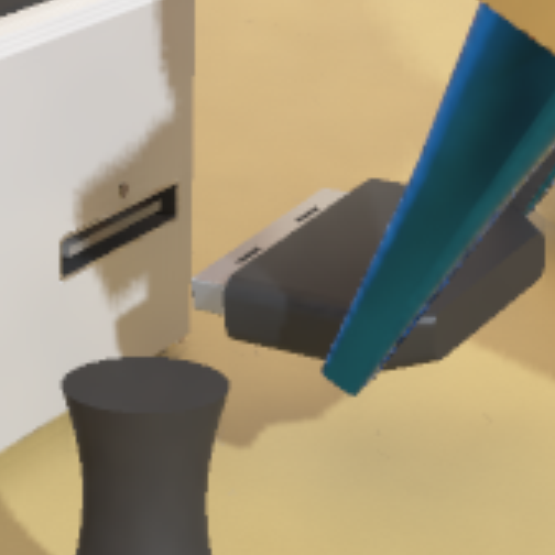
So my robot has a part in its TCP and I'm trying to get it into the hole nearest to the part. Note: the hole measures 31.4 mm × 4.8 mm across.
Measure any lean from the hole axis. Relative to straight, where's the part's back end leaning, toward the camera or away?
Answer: It's leaning toward the camera.
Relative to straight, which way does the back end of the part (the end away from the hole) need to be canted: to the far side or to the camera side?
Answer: Far side
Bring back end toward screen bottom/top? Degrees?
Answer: Toward screen top, 2.3°
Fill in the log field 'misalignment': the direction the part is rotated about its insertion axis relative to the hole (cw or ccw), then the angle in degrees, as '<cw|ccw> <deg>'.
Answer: ccw 8.8
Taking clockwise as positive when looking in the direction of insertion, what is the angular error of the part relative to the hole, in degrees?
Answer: -8.8°
